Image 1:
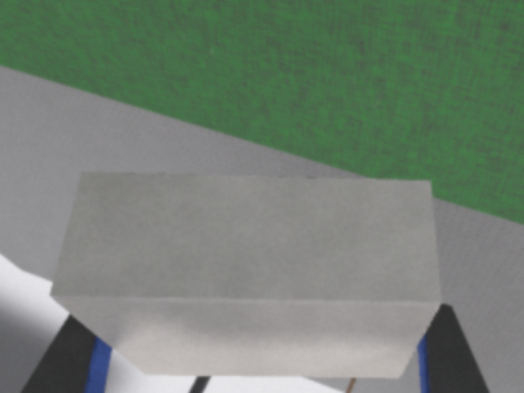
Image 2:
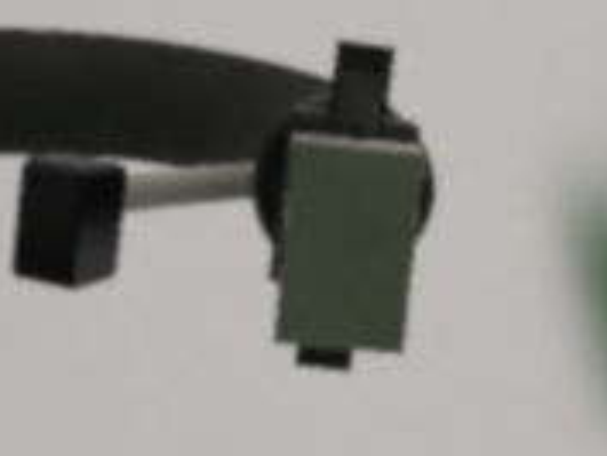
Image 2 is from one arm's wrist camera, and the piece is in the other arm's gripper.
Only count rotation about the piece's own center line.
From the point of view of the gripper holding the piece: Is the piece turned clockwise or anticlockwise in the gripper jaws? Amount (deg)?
2° clockwise
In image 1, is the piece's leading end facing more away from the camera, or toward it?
Away
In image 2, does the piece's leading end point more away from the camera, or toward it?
Toward
